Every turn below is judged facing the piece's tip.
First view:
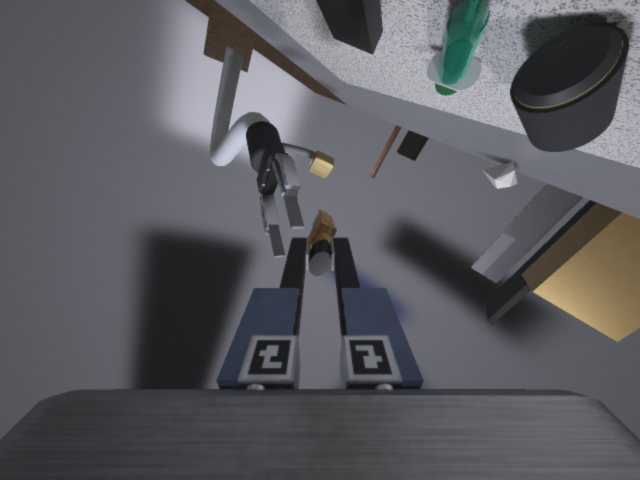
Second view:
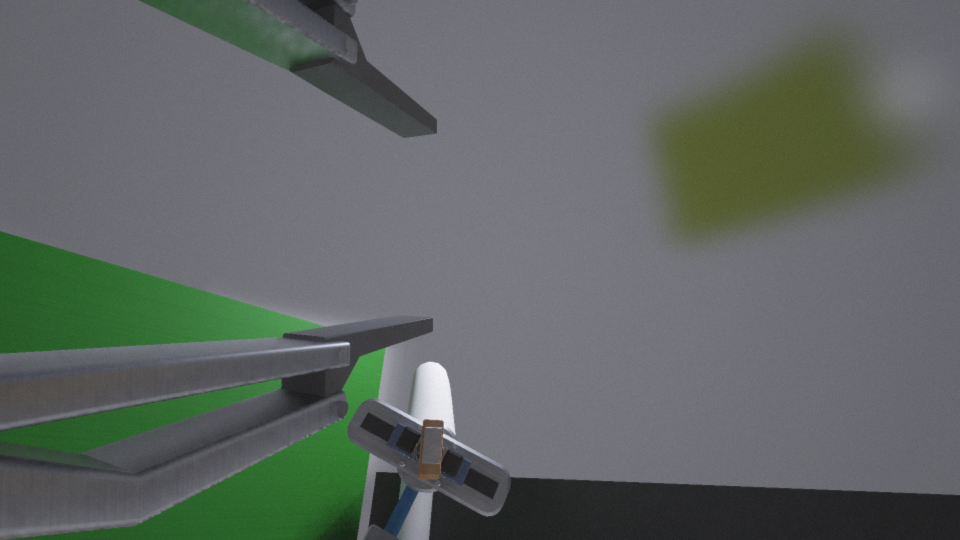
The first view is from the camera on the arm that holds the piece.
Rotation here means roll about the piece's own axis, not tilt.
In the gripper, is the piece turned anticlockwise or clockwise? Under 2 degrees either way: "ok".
Anticlockwise
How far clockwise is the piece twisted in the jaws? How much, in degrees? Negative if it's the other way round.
-24
